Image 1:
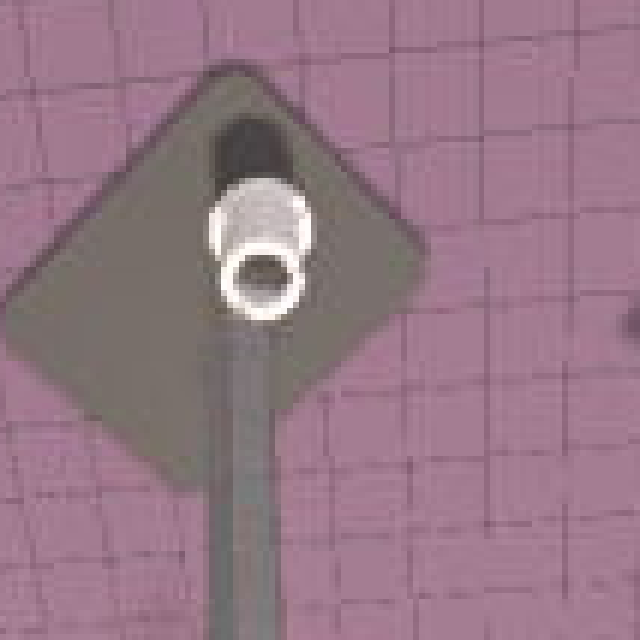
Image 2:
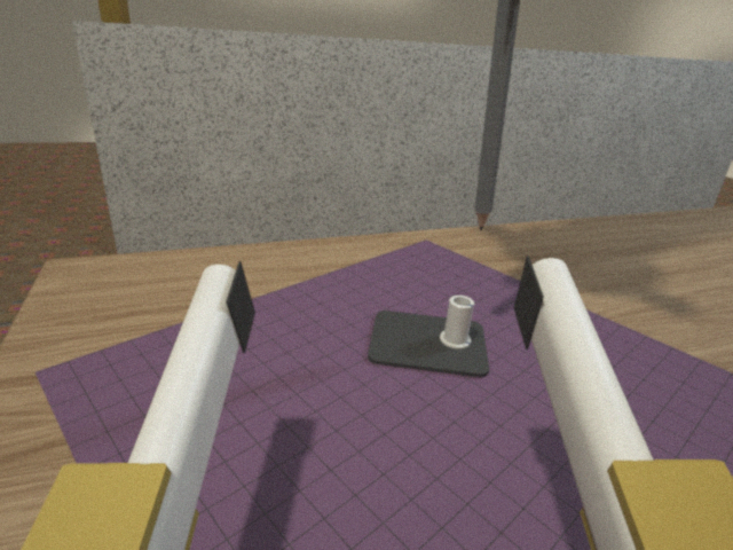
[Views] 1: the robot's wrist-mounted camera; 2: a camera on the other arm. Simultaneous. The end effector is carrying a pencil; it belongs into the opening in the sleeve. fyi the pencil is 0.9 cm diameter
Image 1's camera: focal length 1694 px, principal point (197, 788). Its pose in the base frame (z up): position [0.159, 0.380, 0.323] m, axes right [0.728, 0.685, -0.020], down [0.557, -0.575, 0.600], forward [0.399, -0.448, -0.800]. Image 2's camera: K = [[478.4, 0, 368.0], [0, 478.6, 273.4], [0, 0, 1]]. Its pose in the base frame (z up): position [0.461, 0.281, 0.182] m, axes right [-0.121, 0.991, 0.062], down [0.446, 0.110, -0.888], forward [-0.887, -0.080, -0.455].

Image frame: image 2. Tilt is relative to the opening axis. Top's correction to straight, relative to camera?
5° away from the camera.
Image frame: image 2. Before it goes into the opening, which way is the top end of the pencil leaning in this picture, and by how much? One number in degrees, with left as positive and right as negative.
3°
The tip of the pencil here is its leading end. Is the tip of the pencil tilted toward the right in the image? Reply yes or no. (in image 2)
yes
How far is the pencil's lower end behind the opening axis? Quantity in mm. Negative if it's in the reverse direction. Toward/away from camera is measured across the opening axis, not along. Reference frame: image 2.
10.3
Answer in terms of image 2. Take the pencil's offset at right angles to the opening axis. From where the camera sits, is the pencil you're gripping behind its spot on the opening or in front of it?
Behind
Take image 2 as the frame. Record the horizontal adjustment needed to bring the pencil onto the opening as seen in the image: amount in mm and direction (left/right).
3.3 mm left
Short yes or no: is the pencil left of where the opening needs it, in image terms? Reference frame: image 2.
No
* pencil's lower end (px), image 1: (239, 306)
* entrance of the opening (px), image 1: (262, 279)
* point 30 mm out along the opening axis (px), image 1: (264, 351)
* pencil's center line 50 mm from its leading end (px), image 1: (242, 499)
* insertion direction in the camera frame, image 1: [0.02, -0.60, 0.80]
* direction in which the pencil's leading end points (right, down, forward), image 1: [0.01, -0.67, 0.74]
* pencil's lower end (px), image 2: (480, 230)
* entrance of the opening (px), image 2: (461, 301)
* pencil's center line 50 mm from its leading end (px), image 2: (492, 134)
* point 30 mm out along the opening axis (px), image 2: (470, 251)
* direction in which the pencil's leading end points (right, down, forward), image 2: [0.01, 0.86, 0.51]
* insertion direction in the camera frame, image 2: [-0.06, 0.89, 0.45]
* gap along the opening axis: 38.3 mm
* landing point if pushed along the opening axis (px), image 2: (469, 293)
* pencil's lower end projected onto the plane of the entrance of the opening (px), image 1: (239, 217)
